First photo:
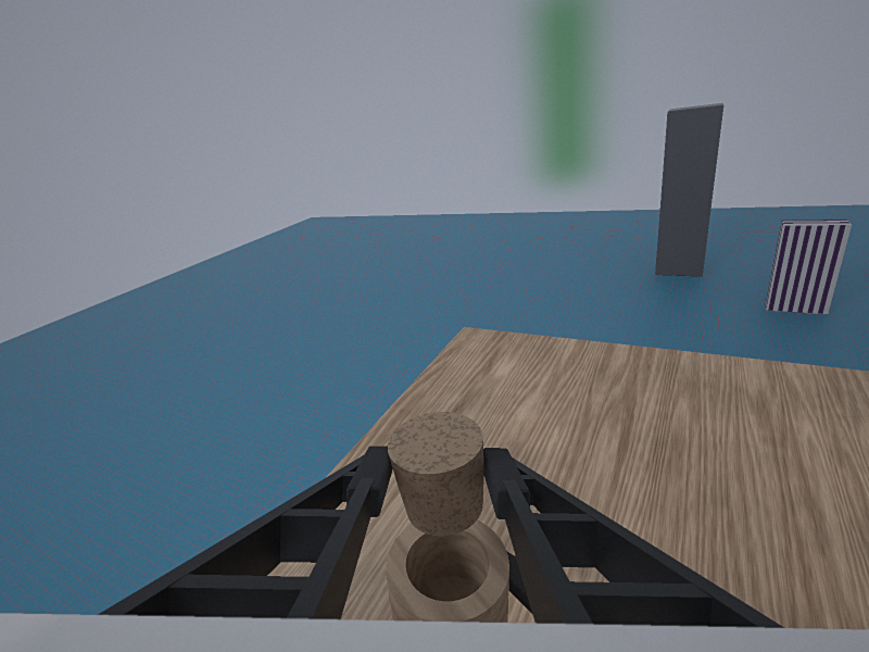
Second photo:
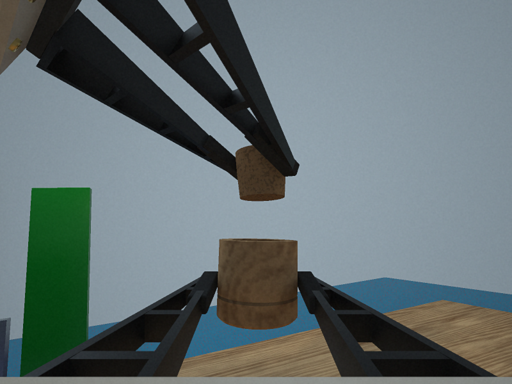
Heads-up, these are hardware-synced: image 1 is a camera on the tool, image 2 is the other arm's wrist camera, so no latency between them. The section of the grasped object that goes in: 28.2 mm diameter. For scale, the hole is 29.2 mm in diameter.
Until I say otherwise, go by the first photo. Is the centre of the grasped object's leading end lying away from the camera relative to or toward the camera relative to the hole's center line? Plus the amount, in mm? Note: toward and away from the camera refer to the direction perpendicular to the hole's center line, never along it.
away, 2.8 mm
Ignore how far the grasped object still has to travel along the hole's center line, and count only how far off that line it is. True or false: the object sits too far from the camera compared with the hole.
True
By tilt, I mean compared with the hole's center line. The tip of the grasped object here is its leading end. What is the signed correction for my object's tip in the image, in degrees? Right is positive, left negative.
-4°
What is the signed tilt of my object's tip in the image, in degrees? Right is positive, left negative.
4°
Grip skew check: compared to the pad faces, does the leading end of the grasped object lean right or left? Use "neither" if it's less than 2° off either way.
right
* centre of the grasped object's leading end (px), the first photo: (444,504)
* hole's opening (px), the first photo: (447,561)
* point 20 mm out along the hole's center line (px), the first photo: (445,519)
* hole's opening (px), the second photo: (258,239)
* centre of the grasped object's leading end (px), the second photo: (262,197)
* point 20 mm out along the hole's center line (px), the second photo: (258,204)
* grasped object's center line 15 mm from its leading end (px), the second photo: (261,172)
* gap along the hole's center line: 23.8 mm
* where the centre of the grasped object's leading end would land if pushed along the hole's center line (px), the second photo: (261,239)
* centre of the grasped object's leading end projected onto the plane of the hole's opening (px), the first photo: (447,554)
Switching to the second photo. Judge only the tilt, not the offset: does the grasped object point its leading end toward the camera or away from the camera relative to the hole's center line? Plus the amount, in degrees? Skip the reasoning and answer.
toward, 3°
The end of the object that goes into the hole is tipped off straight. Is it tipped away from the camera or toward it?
toward
